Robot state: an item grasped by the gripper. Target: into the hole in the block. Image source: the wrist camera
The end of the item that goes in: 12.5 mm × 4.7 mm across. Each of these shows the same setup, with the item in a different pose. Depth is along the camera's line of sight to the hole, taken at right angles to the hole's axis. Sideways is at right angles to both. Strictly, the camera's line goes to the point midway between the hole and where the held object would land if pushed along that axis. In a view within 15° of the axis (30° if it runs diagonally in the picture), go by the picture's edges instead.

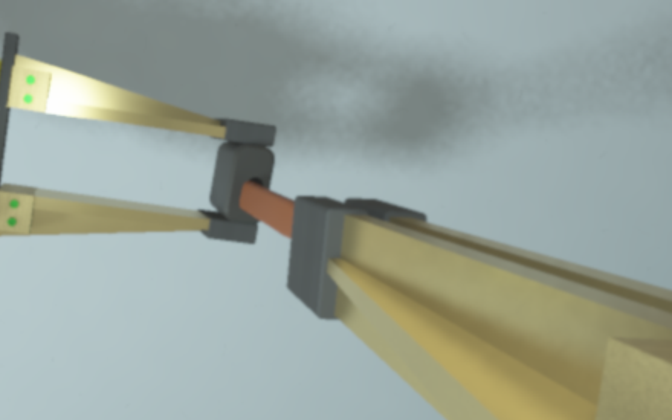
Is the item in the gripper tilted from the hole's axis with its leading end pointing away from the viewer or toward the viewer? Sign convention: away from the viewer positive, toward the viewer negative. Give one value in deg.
0
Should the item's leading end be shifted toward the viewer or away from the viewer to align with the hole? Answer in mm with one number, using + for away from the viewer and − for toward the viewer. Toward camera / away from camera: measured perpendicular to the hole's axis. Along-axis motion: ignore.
4
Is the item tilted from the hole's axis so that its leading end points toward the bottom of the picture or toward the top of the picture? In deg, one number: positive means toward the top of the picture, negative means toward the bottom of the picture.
0
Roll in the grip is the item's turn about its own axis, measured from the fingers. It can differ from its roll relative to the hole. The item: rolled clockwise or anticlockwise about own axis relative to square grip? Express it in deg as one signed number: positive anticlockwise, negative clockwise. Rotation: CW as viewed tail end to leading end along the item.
-8
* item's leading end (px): (244, 194)
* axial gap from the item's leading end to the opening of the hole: 2 mm

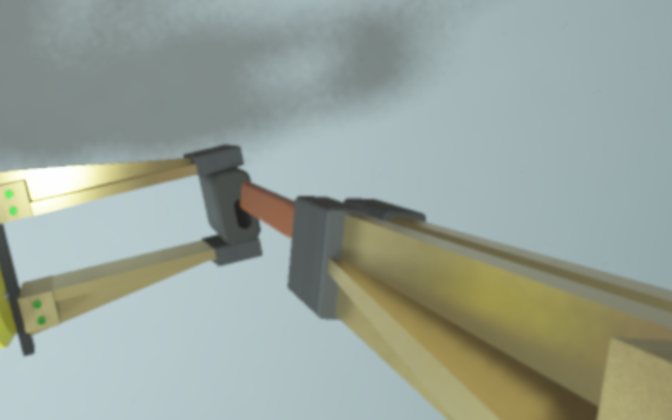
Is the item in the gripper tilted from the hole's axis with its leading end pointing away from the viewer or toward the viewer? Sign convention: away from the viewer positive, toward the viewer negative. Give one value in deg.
0
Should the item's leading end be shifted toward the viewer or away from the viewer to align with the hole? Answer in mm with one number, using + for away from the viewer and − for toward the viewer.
9
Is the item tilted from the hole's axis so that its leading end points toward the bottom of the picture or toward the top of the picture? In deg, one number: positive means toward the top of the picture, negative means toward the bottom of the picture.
0
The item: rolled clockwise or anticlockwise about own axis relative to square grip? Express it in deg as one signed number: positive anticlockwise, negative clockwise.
0
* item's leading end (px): (244, 194)
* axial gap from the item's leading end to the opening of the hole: 15 mm

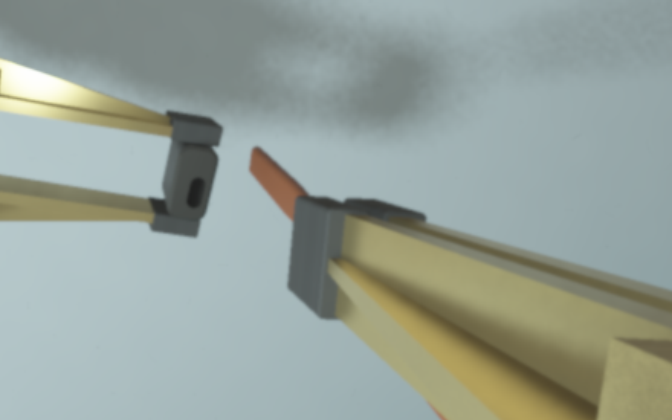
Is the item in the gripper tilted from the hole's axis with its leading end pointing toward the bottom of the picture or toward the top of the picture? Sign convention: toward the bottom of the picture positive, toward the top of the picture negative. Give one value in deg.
0
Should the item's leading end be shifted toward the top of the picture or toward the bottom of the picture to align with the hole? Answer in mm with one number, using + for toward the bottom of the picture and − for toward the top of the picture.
18
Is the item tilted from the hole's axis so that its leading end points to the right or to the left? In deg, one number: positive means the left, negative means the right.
0
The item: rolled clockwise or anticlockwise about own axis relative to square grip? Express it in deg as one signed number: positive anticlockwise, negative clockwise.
0
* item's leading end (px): (253, 158)
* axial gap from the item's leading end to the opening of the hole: 7 mm

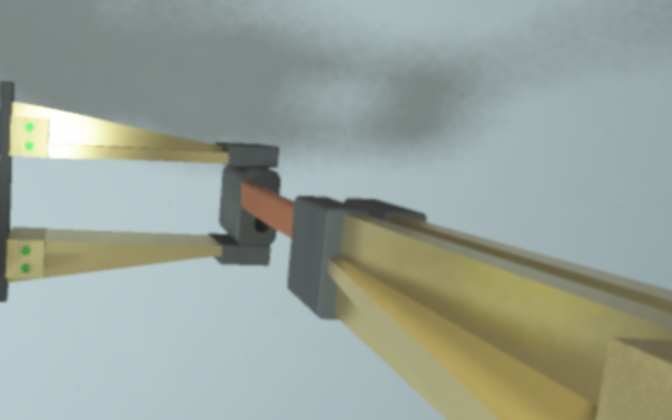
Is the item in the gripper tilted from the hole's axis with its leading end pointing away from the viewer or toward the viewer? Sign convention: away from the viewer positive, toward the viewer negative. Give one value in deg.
0
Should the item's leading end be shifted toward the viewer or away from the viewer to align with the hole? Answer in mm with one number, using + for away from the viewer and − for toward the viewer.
12
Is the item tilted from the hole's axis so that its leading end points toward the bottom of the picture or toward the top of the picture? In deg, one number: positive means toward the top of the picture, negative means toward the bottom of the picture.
0
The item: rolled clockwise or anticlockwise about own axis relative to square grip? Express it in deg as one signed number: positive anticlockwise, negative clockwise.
6
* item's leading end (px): (244, 194)
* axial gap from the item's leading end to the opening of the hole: 0 mm

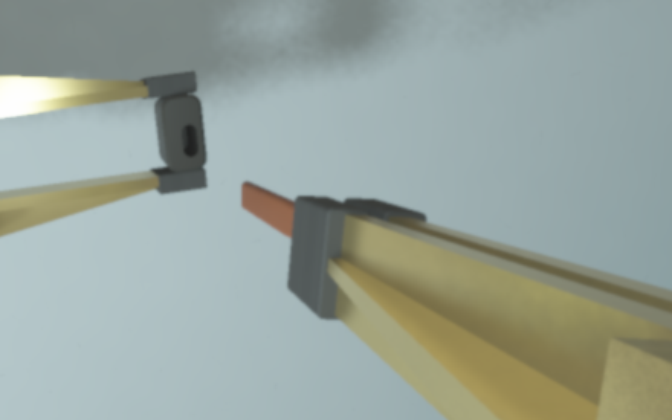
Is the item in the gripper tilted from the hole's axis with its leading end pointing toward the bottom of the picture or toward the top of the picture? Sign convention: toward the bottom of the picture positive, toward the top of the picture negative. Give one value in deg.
2
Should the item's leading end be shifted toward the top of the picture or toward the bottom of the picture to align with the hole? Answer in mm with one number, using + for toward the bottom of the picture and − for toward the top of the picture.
-22
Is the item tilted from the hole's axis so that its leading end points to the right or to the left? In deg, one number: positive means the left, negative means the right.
0
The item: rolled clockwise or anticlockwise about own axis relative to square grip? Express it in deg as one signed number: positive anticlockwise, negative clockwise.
4
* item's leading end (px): (244, 194)
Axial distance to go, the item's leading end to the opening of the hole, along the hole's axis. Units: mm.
Hard to tell when looking along the axis: roughly 6 to 33 mm. A look from the side would settle it.

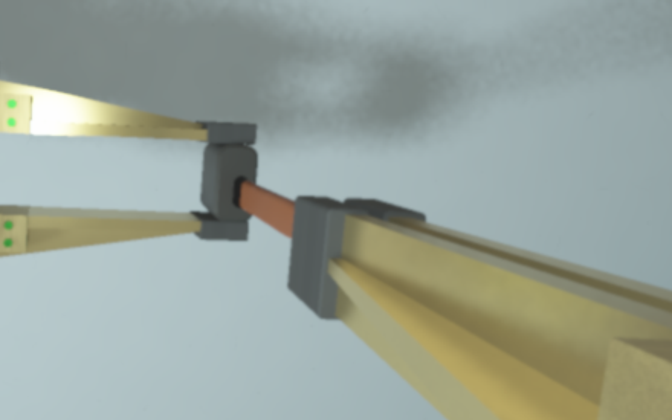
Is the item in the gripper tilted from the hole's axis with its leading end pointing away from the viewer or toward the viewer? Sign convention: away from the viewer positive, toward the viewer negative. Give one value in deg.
0
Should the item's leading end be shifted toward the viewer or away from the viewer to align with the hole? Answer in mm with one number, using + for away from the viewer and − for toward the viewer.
0
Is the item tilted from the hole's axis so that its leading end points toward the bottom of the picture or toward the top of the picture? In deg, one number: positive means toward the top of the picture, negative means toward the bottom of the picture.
0
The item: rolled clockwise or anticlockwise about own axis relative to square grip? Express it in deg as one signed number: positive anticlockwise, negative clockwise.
0
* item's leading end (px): (244, 194)
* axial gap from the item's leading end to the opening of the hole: 7 mm

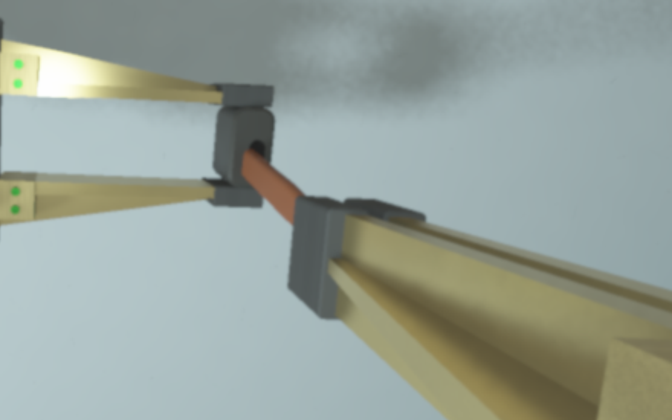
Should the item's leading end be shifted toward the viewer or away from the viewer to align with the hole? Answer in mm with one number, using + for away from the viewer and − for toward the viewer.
3
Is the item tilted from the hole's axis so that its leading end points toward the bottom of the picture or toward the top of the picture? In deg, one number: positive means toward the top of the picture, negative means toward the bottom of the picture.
6
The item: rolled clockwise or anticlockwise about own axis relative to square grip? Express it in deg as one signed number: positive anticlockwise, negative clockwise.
0
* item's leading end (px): (246, 161)
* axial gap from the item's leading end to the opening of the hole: 1 mm

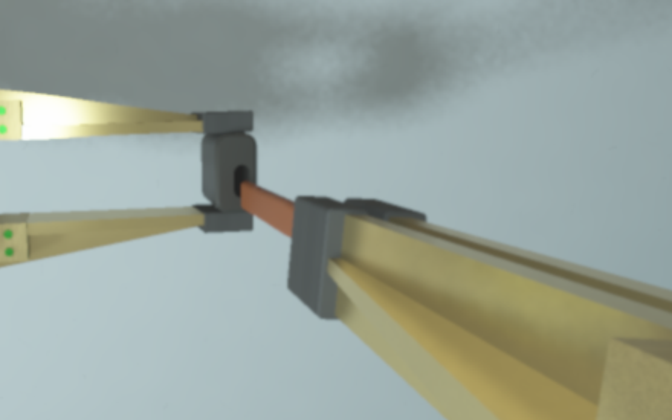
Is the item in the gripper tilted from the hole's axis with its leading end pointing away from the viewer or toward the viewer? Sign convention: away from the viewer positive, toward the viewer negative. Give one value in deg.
0
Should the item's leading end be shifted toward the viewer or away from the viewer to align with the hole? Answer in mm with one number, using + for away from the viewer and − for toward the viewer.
-3
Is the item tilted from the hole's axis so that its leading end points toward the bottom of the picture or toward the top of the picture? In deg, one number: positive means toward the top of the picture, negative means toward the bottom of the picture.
0
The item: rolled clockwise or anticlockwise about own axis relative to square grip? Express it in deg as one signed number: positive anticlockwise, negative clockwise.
5
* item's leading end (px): (244, 194)
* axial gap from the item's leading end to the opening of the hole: 2 mm
